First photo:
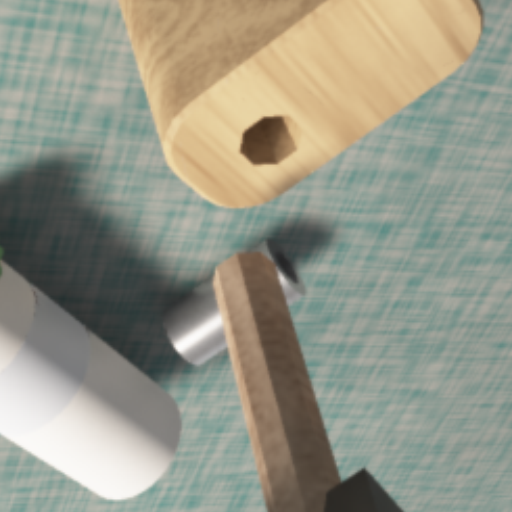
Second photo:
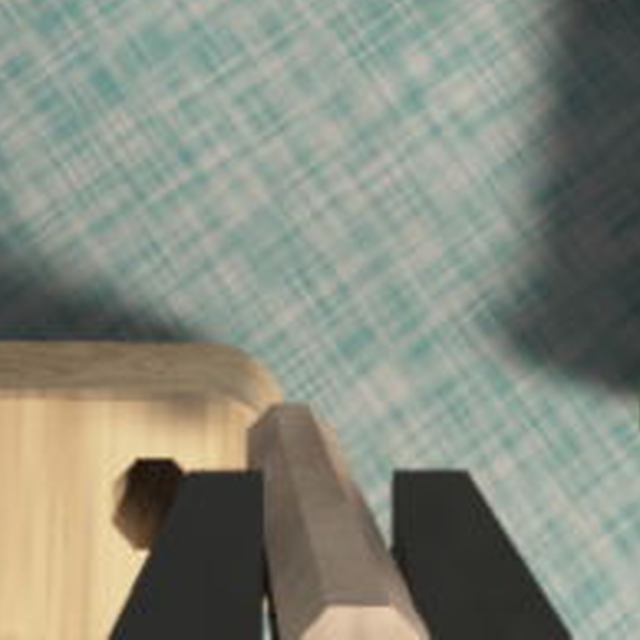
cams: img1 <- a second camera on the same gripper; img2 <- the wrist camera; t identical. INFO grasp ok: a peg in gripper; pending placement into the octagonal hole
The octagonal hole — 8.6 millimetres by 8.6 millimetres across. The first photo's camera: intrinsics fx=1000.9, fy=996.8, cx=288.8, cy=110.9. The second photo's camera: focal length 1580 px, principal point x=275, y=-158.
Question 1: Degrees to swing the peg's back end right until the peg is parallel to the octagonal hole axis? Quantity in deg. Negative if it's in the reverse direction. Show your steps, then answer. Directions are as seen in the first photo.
Tip at x=244, y=273
30 mm back along its center line: x=296, y=466
If it were straight, that would be at x=309, y=461
The difference has a component of 13.8 px left
At about 8.81 px/mm, that's 13.8 / 8.81 = 1.6 mm
Its back end leans asin(1.6 / 30) = 3° that way, so its tip points right
Final answer: 3
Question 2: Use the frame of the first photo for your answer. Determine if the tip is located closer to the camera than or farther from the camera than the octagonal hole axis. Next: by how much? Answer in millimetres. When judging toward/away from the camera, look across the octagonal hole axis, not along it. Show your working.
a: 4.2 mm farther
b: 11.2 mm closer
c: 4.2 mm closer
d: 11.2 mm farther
The first photo: tip at x=244, y=273, octagonal hole at x=270, y=140
The second photo: tip at x=289, y=449, octagonal hole at x=153, y=503
Let g be the gap along the axis, d the offset away from the first photo's camera, and s the offset to the right in the first photo
s ≈ -10.0 mm
In the first photo it looks 15.3 mm out along the axis: 0.67 g + 0.74 d + 0.04 s = 15.3
In the second photo it looks -8.5 mm out along the axis: 0.21 g - 0.98 d - 0.01 s = -8.5
Solving: g = 11.1 mm, d = 11.2 mm
Final answer: d
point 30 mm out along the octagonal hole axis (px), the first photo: x=340, y=299
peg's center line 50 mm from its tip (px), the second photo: x=337, y=610
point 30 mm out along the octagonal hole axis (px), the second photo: x=125, y=584
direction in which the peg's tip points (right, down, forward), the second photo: [-0.05, 0.18, 0.98]
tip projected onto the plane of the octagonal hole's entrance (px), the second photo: x=288, y=429
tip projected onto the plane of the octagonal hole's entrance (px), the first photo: x=225, y=219
